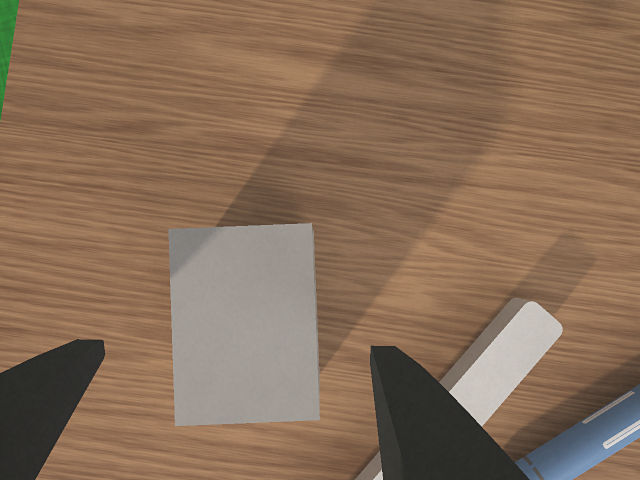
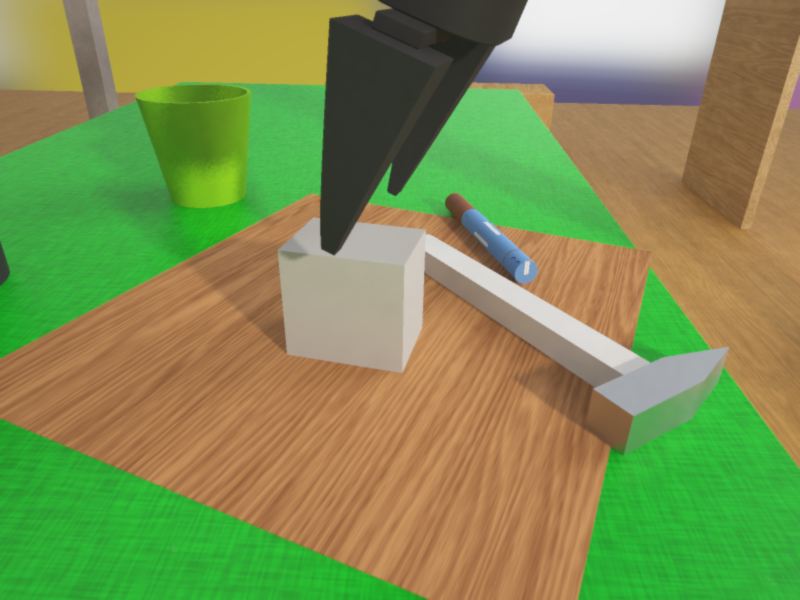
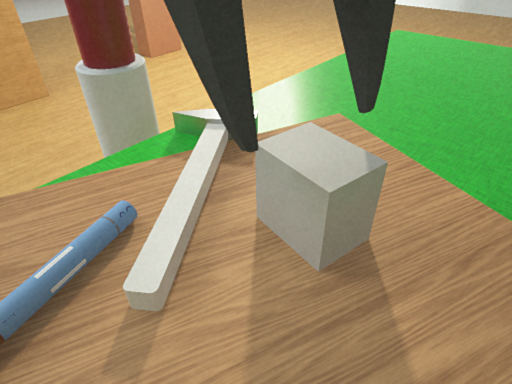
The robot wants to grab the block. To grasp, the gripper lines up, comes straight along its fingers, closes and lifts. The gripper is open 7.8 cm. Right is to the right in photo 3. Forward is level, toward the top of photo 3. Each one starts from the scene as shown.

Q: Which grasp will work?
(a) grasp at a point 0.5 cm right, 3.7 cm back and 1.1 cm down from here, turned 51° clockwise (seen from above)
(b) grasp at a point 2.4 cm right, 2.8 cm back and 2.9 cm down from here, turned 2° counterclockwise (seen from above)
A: (b)

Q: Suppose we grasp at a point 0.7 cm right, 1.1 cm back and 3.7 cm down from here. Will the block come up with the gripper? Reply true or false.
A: true

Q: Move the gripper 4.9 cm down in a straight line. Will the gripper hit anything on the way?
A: No.

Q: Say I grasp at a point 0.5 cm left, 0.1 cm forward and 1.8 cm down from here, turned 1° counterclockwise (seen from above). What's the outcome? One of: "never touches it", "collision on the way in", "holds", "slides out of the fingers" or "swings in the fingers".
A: holds

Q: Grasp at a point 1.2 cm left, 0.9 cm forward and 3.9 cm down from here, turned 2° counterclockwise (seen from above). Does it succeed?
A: Yes

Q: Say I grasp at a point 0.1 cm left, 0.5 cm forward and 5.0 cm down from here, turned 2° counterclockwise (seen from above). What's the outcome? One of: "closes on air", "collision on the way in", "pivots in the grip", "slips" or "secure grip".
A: secure grip

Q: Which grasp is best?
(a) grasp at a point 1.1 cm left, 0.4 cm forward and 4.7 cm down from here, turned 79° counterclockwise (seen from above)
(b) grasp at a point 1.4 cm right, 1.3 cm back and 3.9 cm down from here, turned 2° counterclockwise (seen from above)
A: (b)
